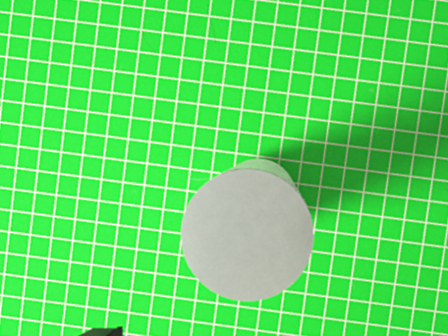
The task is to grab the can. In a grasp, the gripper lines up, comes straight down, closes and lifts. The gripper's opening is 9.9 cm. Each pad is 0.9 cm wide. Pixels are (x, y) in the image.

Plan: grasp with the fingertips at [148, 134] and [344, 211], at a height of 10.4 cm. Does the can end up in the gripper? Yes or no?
No
